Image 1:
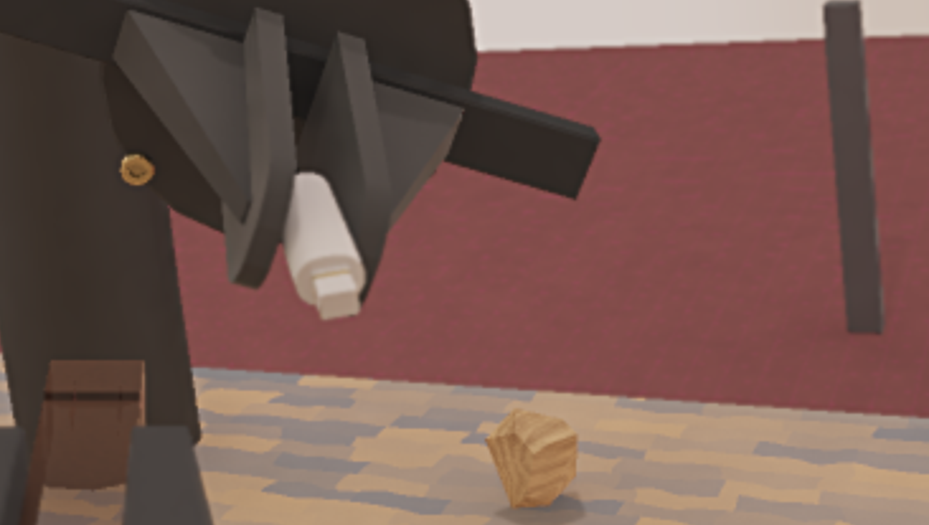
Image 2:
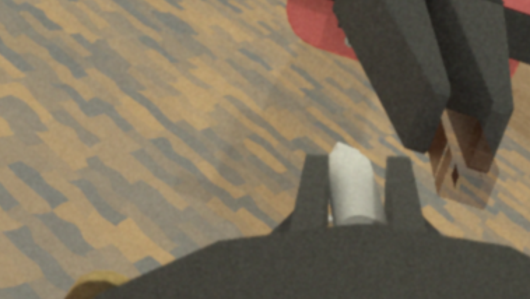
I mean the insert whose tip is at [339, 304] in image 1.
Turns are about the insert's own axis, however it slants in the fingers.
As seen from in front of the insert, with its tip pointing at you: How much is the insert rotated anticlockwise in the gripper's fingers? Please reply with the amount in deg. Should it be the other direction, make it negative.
25.0
